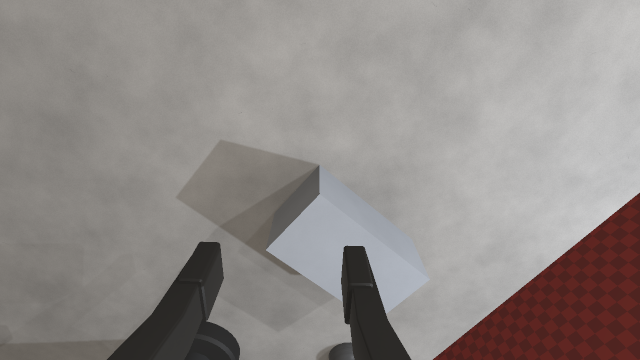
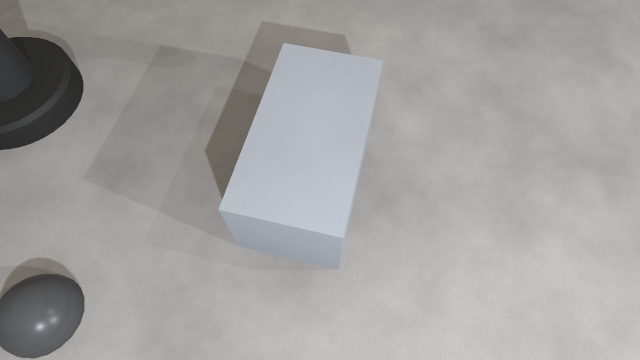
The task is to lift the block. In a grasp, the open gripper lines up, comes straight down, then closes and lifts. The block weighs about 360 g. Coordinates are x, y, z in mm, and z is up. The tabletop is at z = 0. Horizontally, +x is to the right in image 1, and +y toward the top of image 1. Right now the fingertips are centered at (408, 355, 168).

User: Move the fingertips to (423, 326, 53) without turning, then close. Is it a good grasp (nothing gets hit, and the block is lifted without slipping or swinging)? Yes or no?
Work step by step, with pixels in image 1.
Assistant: Open fingertips: (292, 190) and (351, 192)
Their height above the table: 53 mm
Way in: clear.
The fingers overlap it by 2 mm from their tips.
They meet a corner or a slope.
That's too steep for friction to hold.
Answer: No
